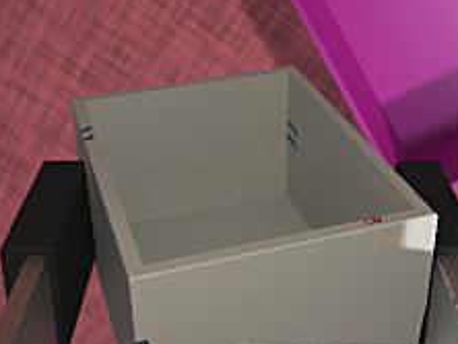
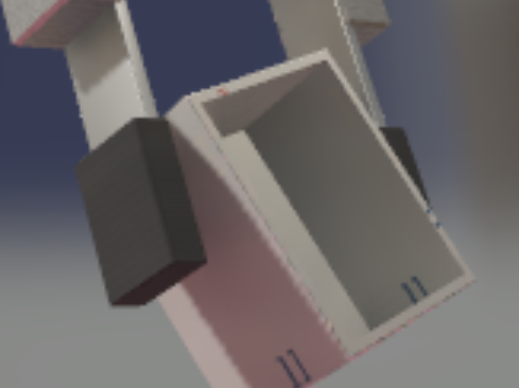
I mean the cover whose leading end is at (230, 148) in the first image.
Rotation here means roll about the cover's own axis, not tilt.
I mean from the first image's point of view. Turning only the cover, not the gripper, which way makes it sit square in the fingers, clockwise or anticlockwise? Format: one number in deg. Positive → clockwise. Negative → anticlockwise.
18
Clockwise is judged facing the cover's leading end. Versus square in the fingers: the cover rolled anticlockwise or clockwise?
anticlockwise
